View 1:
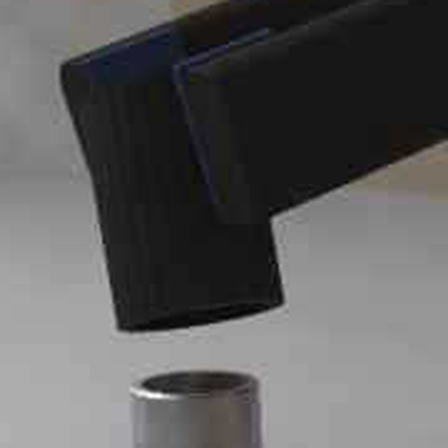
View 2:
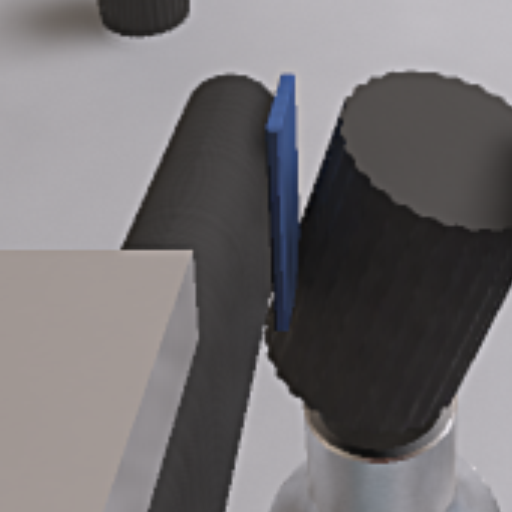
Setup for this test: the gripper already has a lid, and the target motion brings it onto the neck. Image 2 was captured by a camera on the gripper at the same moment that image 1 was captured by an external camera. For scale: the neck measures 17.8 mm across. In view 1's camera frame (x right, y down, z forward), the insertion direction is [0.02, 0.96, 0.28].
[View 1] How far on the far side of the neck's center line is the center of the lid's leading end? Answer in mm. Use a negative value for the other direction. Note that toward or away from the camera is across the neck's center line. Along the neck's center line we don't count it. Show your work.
View 1: bottom at (201, 317), neck at (194, 382)
View 2: bottom at (363, 347), neck at (380, 398)
Let g be the gap along the axis, d the offset away from view 1's camera, and s the offset to the right in view 1
s ≈ 1.3 mm
In view 1 it looks 8.7 mm out along the axis: 0.98 g + 0.21 d = 8.7
In view 2 it looks -1.7 mm across the axis (right is positive): 0.86 d - 0.5 s = -1.7
Solving: g = 9.1 mm, d = -1.2 mm
So: -1.2
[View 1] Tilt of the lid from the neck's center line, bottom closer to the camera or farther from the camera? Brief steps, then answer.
If it were straight, the lid would be seen about 80° from end-on
It's seen about 96° from end-on
Its rear end leans 96 - 80 = 16° farther from the camera, so its bottom points closer to the camera
So: closer
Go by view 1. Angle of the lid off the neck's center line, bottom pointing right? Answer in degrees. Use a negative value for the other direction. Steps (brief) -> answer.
Bottom at (201, 317)
30 mm back along its center line: (163, 95)
If it were straight, that would be at (191, 87)
The difference has a component of 29.0 px left
At about 7.63 px/mm, that's 29.0 / 7.63 = 3.8 mm
Its rear end leans asin(3.8 / 30) = 7° that way, so its bottom points right
So: 7
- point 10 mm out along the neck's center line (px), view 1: (191, 309)
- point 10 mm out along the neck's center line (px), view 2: (378, 337)
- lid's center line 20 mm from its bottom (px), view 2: (419, 221)
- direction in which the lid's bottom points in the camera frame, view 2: [-0.31, 0.75, 0.58]
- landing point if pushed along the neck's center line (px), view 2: (365, 402)
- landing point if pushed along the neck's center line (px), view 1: (204, 383)
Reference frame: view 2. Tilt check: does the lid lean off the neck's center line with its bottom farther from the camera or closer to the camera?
farther
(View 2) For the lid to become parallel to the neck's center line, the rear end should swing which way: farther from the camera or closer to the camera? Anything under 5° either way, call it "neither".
neither
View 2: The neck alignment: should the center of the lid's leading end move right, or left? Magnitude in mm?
1.7 mm right
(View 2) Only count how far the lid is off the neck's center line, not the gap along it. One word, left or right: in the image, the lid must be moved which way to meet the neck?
right
